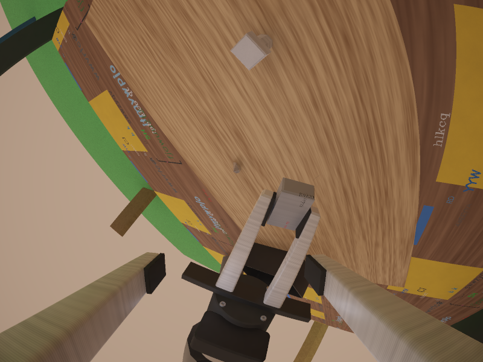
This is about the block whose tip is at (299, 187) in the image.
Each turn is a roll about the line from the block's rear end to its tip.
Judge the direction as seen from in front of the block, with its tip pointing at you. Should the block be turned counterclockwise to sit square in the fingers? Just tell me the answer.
no

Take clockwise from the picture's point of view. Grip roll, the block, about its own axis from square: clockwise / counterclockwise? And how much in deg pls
counterclockwise, 7°

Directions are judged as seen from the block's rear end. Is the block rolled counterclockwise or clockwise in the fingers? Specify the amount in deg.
clockwise, 7°
